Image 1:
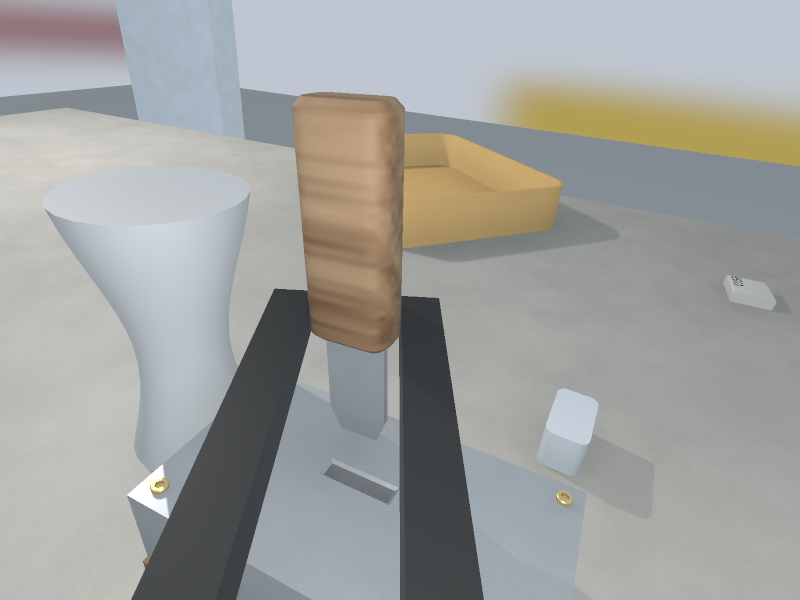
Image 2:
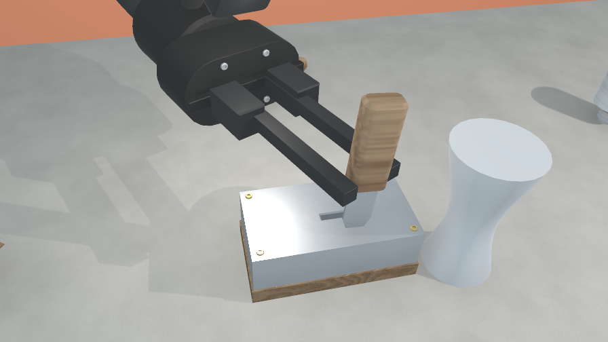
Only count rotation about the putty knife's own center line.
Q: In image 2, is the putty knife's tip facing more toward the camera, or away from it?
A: away
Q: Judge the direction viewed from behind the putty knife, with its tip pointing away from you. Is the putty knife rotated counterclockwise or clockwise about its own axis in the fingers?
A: clockwise
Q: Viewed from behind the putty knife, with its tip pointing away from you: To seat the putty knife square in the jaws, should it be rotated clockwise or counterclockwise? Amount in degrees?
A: counterclockwise, 26°
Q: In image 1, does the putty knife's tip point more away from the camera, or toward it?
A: away
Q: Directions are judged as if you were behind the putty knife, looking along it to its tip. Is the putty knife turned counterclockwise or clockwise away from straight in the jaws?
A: clockwise
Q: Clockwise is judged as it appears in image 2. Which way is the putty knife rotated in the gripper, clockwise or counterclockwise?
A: clockwise
